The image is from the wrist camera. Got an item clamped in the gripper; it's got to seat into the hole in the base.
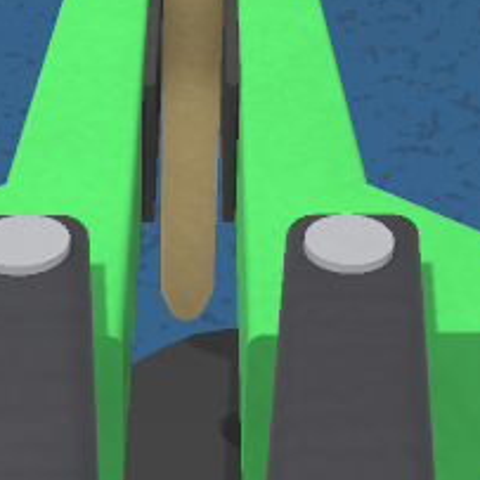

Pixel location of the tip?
[186, 306]

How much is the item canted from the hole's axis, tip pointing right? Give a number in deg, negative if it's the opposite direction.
0

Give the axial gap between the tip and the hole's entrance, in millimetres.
2.4 mm

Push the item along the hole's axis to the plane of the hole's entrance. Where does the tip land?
[185, 329]

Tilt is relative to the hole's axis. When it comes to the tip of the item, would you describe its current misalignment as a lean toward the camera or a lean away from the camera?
Away

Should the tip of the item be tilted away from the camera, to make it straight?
No

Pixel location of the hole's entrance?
[250, 426]

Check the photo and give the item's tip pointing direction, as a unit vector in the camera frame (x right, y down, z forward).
[-0.10, 0.77, 0.63]

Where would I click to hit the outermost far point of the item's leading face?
[187, 292]

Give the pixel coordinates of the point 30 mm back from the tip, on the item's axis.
[192, 50]

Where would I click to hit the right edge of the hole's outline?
[279, 427]

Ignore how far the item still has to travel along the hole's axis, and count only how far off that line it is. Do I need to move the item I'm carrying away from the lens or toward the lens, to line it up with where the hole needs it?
I need to move it toward the lens.

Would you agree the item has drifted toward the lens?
No

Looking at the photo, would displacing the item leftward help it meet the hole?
No

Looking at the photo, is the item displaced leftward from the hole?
Yes
